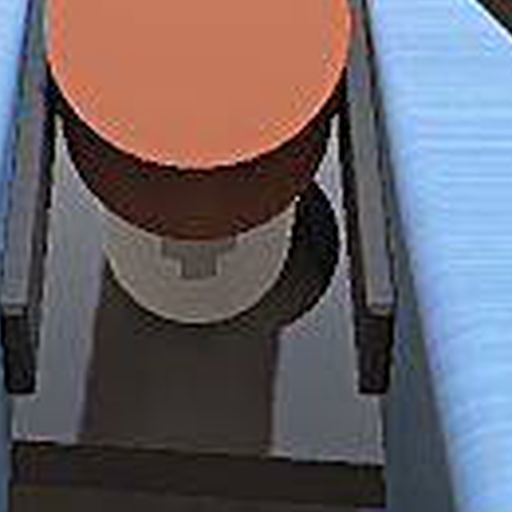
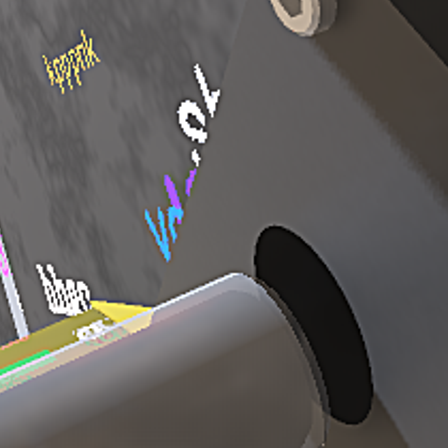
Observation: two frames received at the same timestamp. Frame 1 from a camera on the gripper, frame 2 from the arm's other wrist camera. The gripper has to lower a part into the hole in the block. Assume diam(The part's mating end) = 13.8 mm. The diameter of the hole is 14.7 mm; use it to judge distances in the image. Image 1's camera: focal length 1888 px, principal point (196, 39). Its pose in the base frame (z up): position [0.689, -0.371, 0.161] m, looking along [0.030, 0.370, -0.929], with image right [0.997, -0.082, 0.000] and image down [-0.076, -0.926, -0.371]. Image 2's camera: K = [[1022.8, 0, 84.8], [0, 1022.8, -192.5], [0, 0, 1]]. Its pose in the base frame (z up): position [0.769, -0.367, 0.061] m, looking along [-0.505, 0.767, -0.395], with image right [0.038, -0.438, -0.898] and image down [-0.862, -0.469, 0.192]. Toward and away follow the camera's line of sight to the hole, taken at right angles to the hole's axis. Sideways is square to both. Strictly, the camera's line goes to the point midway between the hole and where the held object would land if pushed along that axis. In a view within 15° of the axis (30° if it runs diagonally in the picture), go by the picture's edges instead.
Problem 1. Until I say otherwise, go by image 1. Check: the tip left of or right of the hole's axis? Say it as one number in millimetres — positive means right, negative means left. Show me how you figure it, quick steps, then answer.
Tip at (196, 235), hole at (243, 240)
Gap along the axis ≈ 2.1 mm
Pushed straight in, it lands at (196, 242)
Its miss has a component of 46.3 px left
Scale that way ≈ 13.2 px/mm
Offset = 46.3 / 13.2 = 3.5 mm
So: -3.5

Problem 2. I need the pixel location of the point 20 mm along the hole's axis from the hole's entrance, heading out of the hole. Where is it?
(250, 158)

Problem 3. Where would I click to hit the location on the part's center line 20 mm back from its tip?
(196, 150)

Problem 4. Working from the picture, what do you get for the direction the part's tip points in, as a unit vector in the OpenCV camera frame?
[0.00, 0.37, 0.93]

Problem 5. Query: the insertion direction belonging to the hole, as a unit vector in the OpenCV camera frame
[0.00, 0.37, 0.93]

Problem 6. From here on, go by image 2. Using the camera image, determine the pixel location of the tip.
(279, 358)

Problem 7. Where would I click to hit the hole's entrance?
(308, 322)

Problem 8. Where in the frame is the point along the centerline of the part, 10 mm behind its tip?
(168, 413)

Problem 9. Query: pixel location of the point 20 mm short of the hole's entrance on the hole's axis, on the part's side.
(75, 434)

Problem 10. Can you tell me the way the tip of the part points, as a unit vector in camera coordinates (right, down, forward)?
[0.90, -0.19, 0.40]

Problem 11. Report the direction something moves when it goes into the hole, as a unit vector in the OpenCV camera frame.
[0.90, -0.19, 0.40]

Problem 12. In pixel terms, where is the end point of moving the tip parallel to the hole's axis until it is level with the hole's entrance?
(301, 347)
